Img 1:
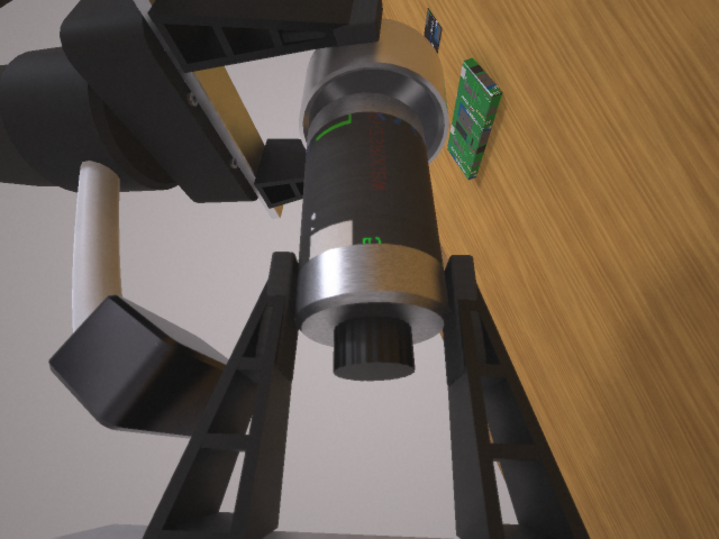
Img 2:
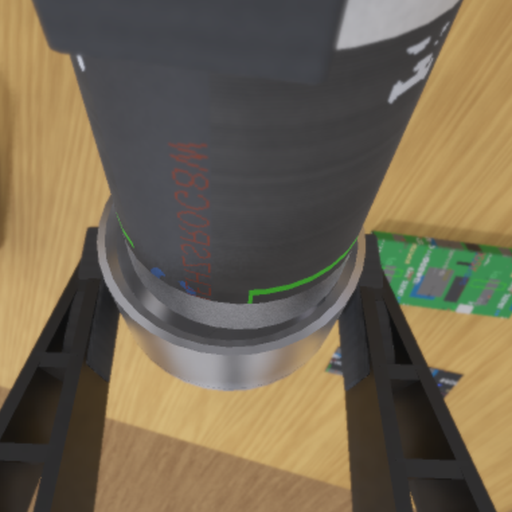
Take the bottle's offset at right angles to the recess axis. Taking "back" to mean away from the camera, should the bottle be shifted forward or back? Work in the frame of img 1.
forward
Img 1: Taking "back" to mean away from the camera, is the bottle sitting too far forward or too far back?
too far back
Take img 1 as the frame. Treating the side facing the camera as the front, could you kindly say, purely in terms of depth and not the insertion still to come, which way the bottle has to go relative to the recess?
Toward the front
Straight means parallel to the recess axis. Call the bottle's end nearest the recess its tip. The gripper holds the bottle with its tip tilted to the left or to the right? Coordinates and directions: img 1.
The tip is tilted to the left.
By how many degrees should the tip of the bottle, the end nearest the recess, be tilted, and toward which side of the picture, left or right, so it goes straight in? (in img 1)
3° to the right
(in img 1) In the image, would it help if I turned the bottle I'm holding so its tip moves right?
Yes
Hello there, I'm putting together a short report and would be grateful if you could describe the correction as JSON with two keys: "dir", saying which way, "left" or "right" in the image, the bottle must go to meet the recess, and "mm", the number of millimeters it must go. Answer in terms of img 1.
{"dir": "right", "mm": 2.8}
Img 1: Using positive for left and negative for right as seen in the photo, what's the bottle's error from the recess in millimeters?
+2.8 mm
